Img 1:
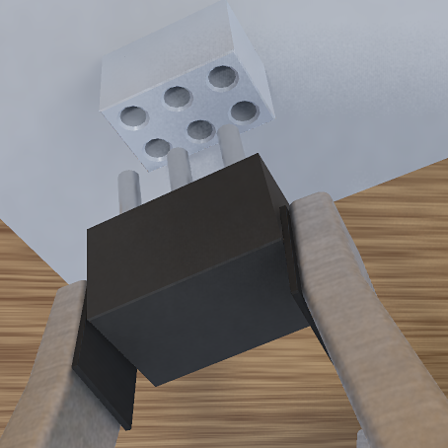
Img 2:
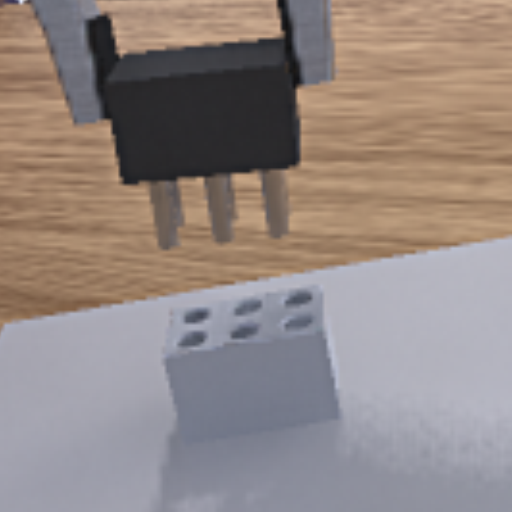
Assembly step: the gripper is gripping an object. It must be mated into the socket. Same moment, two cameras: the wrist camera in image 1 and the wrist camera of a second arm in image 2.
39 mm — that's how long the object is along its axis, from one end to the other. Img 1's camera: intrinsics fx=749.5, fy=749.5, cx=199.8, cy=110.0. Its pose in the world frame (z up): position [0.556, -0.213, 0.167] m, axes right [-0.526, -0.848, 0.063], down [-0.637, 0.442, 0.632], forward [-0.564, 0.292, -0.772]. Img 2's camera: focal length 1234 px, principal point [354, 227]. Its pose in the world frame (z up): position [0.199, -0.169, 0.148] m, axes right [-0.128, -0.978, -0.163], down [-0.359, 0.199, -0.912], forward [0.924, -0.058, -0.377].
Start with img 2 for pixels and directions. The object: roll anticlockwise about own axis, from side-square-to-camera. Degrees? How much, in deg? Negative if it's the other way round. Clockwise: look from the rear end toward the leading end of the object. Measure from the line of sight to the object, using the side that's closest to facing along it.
-7
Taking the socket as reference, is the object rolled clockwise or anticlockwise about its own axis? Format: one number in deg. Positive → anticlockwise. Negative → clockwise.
-1
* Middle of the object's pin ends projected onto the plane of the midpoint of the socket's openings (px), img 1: [185, 111]
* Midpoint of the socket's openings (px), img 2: [245, 318]
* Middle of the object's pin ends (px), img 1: [190, 173]
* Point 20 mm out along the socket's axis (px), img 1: [193, 173]
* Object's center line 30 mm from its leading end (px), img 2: [206, 99]
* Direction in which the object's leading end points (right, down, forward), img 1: [-0.12, -0.60, 0.79]
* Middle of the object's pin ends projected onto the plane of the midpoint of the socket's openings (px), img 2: [245, 315]
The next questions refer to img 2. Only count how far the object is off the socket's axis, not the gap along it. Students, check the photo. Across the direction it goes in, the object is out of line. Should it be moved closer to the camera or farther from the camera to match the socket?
Closer
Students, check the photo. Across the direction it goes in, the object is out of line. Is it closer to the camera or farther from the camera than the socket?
Farther
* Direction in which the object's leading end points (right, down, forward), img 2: [0.10, 0.92, 0.37]
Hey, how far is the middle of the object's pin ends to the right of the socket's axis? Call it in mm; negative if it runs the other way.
0
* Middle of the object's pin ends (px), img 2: [225, 229]
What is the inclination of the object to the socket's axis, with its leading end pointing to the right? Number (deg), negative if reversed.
-4
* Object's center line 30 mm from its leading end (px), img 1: [207, 280]
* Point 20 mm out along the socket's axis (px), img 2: [227, 238]
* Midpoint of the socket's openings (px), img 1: [188, 115]
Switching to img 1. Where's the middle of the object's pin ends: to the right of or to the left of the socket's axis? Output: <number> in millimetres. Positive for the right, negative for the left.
-1
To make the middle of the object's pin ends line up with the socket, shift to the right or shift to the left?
Right
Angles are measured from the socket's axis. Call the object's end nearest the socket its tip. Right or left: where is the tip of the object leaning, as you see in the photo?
left
